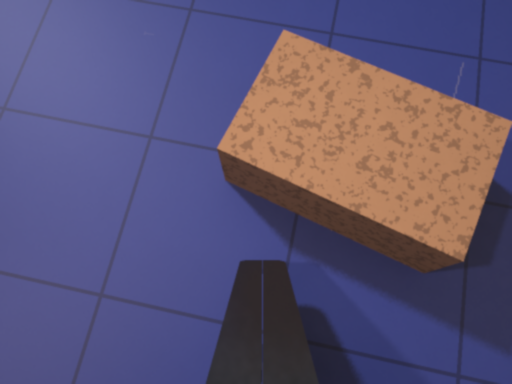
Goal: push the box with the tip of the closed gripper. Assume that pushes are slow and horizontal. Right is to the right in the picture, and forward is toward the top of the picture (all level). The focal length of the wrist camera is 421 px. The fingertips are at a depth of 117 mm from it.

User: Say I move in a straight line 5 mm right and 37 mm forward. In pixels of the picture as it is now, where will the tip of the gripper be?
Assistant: (277, 144)

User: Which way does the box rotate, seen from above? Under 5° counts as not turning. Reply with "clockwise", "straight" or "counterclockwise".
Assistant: clockwise
